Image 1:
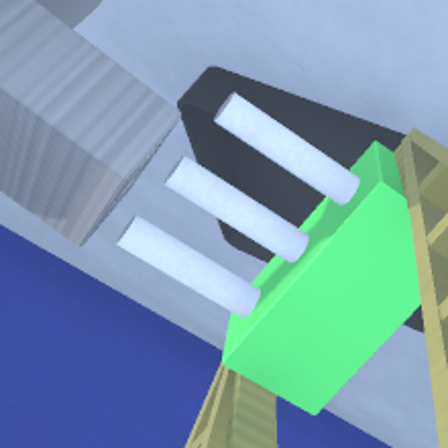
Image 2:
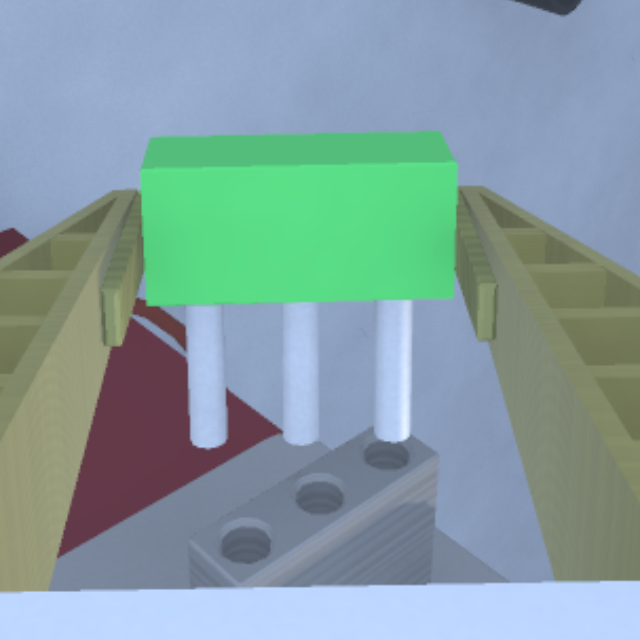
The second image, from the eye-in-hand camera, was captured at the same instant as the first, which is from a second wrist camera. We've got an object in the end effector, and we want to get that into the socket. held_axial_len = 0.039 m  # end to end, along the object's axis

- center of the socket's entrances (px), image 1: [126, 188]
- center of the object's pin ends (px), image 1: [173, 169]
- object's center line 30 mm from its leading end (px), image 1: [342, 276]
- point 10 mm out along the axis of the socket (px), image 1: [188, 234]
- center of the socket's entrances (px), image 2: [319, 493]
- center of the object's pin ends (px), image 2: [301, 435]
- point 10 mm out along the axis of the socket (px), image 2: [321, 429]
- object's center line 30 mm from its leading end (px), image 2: [298, 220]
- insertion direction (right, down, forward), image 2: [-0.01, 0.92, 0.40]
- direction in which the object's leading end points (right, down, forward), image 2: [0.01, 0.96, 0.27]
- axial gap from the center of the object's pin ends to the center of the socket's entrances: 3.1 mm
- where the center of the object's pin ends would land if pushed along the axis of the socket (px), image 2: [300, 454]
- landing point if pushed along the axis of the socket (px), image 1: [155, 155]
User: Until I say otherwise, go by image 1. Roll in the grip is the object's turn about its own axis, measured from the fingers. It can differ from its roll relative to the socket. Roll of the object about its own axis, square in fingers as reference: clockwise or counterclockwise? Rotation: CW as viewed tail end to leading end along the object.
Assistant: counterclockwise
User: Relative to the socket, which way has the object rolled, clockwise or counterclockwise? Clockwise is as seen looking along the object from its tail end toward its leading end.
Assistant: clockwise
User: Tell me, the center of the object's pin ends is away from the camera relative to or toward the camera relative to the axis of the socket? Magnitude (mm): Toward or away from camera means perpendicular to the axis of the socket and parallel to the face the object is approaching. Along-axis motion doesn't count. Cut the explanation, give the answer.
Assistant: away, 5.3 mm
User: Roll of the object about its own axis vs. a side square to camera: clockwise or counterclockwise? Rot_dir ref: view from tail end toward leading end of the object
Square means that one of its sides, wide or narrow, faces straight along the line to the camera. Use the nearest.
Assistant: counterclockwise
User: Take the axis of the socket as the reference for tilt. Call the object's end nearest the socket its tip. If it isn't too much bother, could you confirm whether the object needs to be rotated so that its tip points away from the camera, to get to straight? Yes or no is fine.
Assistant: Yes
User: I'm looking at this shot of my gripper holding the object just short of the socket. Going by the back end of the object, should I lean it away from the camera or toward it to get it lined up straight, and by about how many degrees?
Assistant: Toward the camera, 7°
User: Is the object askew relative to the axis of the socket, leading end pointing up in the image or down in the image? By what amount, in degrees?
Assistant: down, 5°
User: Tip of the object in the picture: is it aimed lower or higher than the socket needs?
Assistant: lower
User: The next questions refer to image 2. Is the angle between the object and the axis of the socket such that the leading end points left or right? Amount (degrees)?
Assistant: right, 1°
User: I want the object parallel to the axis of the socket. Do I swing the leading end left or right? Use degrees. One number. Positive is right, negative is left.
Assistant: -1
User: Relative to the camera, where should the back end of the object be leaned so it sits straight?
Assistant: Toward the camera
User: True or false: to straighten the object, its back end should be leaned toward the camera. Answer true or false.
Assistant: true
